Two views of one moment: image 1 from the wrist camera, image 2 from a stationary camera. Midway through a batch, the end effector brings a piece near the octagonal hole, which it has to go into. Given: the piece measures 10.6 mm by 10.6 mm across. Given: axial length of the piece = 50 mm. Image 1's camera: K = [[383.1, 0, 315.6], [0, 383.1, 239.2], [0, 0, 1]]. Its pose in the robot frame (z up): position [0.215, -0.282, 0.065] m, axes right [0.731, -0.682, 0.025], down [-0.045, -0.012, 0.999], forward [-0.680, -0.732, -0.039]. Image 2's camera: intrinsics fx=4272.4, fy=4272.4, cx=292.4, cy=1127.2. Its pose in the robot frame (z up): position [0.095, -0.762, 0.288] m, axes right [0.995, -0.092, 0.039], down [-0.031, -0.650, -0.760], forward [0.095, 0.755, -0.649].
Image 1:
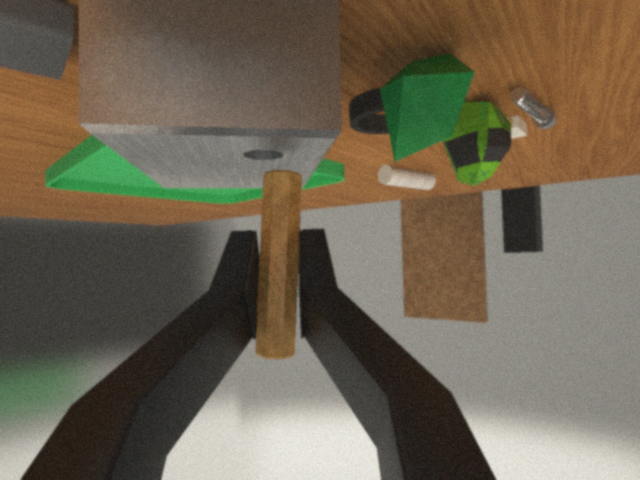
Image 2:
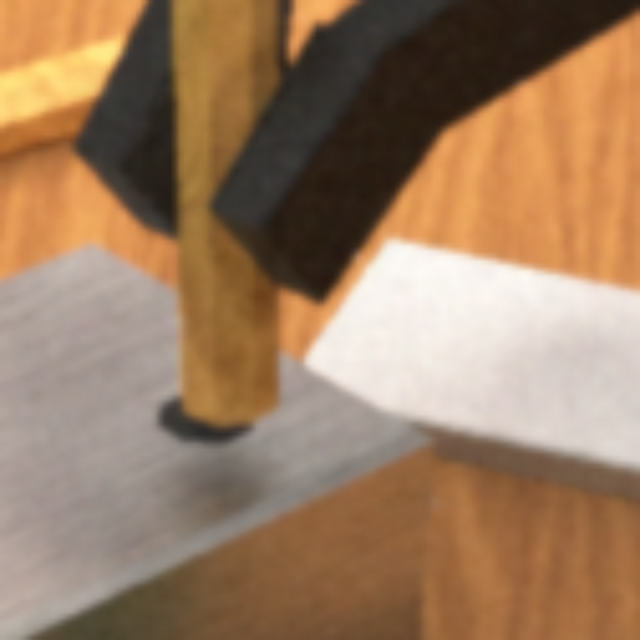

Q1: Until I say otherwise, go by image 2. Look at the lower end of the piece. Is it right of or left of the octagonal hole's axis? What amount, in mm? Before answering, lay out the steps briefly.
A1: Tip at (230, 405), octagonal hole at (206, 417)
Gap along the axis ≈ 4.7 mm
Pushed straight in, it lands at (229, 442)
Its miss has a component of 23.5 px right
Scale that way ≈ 8.98 px/mm
Offset = 23.5 / 8.98 = 2.6 mm
Answer: right, 2.6 mm

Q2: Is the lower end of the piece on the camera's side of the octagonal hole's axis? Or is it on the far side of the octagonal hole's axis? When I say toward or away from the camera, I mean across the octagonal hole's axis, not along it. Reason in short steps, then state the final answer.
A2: Image 2: tip at (230, 405), octagonal hole at (206, 417)
Image 1: tip at (283, 173), octagonal hole at (263, 155)
Let g be the gap along the axis, d the offset away from image 2's camera, and s the offset to the right in image 2
s ≈ 2.6 mm
In image 2 it looks 1.4 mm out along the axis: 0.86 g + 0.52 d = 1.4
In image 1 it looks 5.0 mm out along the axis: 0.97 g - 0.18 d - 0.18 s = 5.0
Solving: g = 4.7 mm, d = -5.1 mm
Answer: camera's side

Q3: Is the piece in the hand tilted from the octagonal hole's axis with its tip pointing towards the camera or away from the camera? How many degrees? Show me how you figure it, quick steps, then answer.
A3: If it were straight, the piece would be seen about 59° from end-on
It's seen about 62° from end-on
Its tail end leans 62 - 59 = 3° away from the camera, so its tip points towards the camera
Answer: towards, 3°
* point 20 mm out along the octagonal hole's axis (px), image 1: (264, 227)
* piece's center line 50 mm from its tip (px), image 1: (275, 353)
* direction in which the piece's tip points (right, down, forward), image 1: [0.04, -1.00, 0.05]
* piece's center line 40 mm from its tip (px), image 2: (225, 63)
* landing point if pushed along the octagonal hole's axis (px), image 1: (282, 156)
